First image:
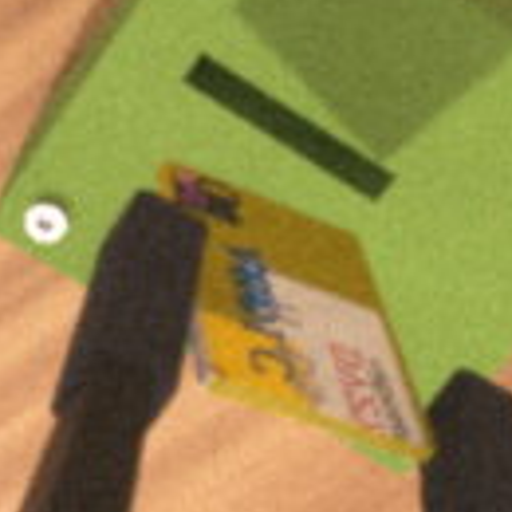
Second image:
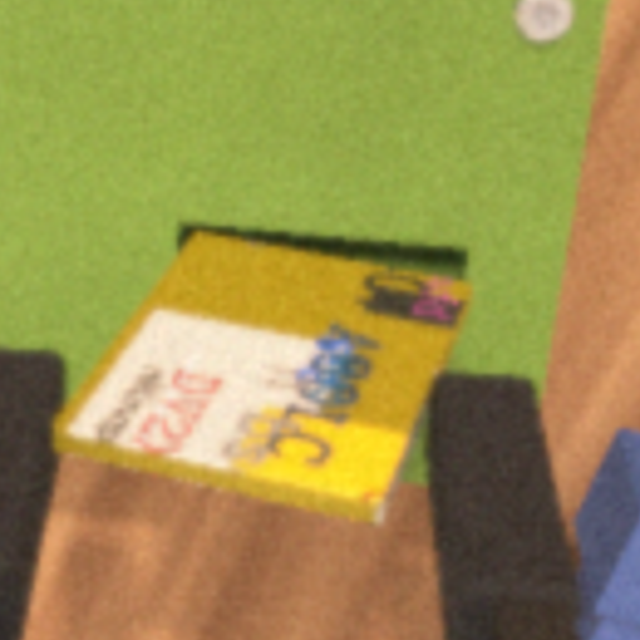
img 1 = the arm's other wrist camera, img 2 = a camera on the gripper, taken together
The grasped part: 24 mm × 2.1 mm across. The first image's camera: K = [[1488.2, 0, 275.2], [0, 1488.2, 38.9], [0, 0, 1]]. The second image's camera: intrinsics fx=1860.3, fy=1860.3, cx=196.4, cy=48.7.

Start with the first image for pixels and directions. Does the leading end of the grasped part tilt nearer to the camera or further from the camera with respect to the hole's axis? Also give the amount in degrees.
7° nearer

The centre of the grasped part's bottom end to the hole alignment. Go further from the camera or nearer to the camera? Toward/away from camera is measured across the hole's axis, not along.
Nearer

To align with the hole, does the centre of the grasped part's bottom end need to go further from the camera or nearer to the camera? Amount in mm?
4.0 mm nearer

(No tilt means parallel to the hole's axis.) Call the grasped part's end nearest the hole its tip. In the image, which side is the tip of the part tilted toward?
Left

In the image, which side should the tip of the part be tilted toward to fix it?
Right

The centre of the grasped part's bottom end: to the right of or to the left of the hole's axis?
Left

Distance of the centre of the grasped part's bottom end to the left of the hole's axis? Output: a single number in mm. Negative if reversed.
2.4

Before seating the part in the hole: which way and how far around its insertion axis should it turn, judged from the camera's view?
clockwise 3°

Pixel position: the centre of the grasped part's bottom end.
(259, 203)

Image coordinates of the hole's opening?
(290, 128)

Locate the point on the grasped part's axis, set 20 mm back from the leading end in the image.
(296, 329)

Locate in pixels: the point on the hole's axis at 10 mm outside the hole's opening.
(286, 170)

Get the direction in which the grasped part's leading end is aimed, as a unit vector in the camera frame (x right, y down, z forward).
[-0.18, -0.50, 0.85]

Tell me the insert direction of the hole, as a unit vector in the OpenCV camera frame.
[0.05, -0.38, 0.93]

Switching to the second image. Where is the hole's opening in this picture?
(321, 256)

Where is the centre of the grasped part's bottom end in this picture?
(331, 267)

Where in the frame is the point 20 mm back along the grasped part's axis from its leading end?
(261, 387)

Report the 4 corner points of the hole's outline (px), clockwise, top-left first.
(179, 222), (468, 248), (462, 289), (176, 263)

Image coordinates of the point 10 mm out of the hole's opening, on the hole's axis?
(322, 312)

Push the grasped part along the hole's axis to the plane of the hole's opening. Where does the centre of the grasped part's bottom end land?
(329, 210)

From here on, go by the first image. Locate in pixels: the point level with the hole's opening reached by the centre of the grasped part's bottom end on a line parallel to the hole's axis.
(264, 158)

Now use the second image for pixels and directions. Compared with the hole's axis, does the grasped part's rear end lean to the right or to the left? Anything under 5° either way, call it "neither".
Left

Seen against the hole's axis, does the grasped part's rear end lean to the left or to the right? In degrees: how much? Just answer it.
16° left
